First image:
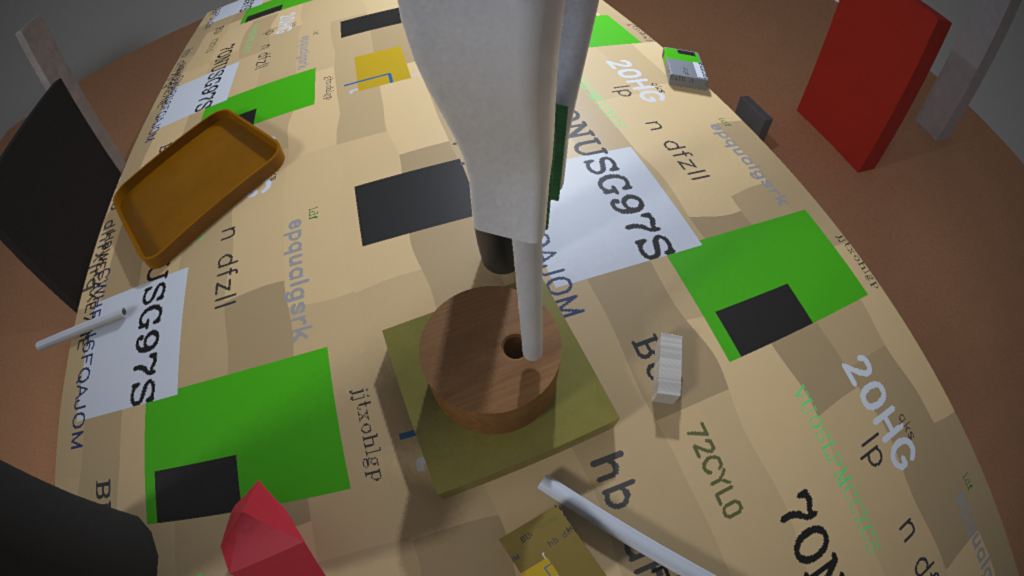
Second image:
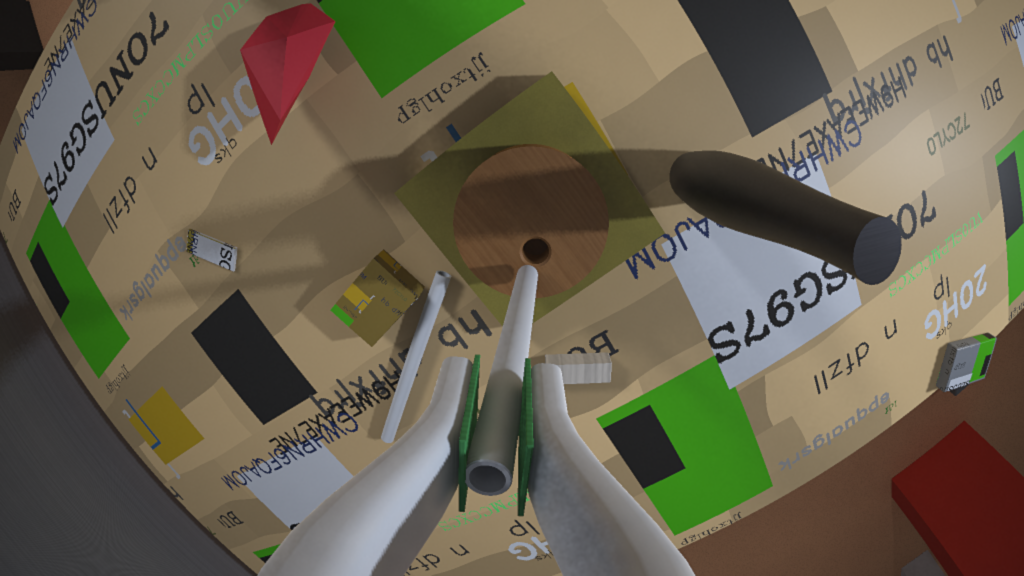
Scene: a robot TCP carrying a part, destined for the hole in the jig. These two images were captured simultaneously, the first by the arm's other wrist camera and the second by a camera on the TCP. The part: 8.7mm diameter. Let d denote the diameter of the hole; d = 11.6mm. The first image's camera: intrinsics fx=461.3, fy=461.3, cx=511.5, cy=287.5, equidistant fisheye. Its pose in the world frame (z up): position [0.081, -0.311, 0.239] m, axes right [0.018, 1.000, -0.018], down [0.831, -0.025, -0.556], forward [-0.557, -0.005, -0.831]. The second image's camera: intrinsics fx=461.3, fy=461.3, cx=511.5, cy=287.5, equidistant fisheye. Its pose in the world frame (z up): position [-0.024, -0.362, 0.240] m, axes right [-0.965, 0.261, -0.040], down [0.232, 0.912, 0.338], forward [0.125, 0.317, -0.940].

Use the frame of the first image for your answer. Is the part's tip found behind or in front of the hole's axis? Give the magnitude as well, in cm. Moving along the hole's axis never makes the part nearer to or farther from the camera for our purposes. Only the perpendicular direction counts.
in front, 0.5 cm
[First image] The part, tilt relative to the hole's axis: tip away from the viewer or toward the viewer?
away
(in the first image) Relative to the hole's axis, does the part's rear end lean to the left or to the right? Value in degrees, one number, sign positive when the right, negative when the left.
-2
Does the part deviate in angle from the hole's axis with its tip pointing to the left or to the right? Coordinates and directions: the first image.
right
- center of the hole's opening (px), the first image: [515, 346]
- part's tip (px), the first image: [532, 351]
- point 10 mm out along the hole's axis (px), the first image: [515, 336]
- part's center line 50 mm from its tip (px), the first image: [529, 293]
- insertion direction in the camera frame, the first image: [0.02, 0.56, 0.83]
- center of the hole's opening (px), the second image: [535, 251]
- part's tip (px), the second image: [527, 275]
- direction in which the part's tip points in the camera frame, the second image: [0.09, -0.31, 0.95]
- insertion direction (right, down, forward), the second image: [0.04, -0.34, 0.94]
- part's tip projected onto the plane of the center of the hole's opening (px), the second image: [527, 271]
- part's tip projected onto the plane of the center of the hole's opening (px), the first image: [532, 357]
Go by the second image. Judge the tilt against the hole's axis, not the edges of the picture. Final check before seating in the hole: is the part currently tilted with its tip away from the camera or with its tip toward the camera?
It is tilted with its tip 2° away from the camera.
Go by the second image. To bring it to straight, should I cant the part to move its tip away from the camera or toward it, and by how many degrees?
Tip toward the camera, 2°
